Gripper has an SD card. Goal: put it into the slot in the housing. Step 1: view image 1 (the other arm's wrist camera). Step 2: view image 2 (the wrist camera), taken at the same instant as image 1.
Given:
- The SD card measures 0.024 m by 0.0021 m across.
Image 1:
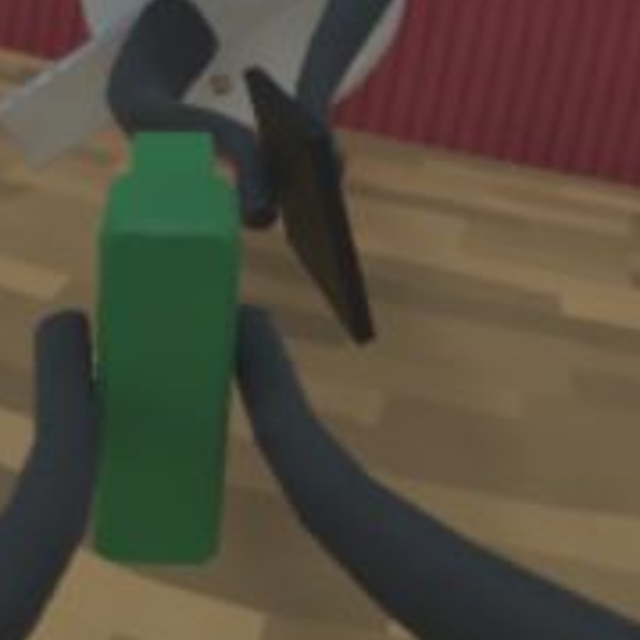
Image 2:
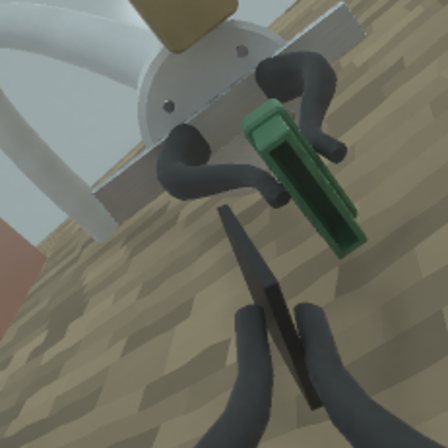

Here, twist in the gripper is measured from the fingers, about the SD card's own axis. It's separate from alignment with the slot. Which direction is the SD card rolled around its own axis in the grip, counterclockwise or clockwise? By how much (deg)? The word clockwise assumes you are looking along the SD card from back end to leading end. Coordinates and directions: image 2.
20° counterclockwise

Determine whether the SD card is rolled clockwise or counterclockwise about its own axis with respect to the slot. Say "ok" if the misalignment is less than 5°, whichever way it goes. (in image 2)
Clockwise

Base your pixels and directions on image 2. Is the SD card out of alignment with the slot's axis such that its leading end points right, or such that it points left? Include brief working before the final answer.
Leading end at x=243, y=260
30 mm back along its center line: x=292, y=345
If it were straight, that would be at x=258, y=352
The difference has a component of 34.6 px right
At about 7.13 px/mm, that's 34.6 / 7.13 = 4.9 mm
Its back end leans asin(4.9 / 30) = 9° that way, so its leading end points left
Answer: Left

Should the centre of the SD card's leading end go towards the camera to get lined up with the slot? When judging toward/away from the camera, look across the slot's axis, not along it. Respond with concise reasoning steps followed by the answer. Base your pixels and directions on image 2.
Image 2: leading end at x=243, y=260, slot at x=315, y=198
Image 1: leading end at x=344, y=242, slot at x=169, y=274
Let g be the gap along the axis, d the offset away from image 2's camera, and s the offset to the right in image 2
s ≈ -16.6 mm
In image 2 it looks 4.0 mm out along the axis: 0.39 g + 0.9 d + 0.17 s = 4.0
In image 1 it looks 3.3 mm out along the axis: 0.45 g - 0.85 d - 0.28 s = 3.3
Solving: g = 6.2 mm, d = 4.9 mm
Answer: Yes

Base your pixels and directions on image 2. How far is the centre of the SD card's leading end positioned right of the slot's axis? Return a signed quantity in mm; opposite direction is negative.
-16.6

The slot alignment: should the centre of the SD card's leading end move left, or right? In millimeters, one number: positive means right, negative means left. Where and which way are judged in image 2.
16.6
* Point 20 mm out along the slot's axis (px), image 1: x=172, y=194
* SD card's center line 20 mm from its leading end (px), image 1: x=296, y=183
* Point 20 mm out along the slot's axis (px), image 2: x=338, y=240
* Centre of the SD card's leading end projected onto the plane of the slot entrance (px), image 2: x=240, y=246
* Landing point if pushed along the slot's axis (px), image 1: x=352, y=270
